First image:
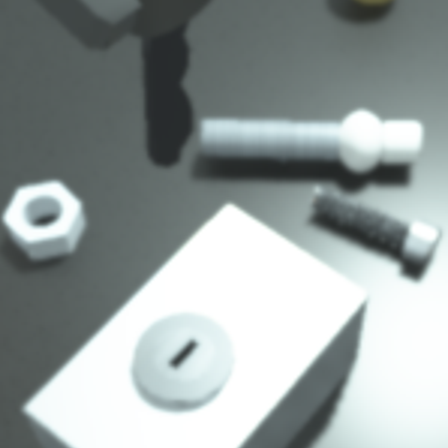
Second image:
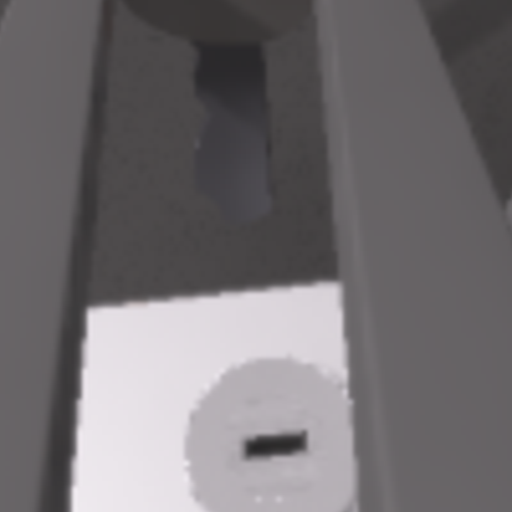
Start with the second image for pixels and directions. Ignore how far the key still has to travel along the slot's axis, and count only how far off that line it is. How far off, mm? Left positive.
4 mm
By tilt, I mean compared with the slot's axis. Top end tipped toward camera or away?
away
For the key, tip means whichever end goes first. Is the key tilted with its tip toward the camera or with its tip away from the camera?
It's tilted 4.9° with its tip toward the camera.
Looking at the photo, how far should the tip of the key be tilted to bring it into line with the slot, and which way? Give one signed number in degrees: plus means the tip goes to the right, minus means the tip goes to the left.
-1.9°
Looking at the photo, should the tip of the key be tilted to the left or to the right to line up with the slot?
To the left.
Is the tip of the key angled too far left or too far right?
Too far right
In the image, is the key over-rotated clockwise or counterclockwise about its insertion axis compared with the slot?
clockwise
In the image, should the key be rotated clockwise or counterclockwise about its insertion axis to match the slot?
counterclockwise
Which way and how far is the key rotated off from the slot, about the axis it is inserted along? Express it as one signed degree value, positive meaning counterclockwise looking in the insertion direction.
-12.6°
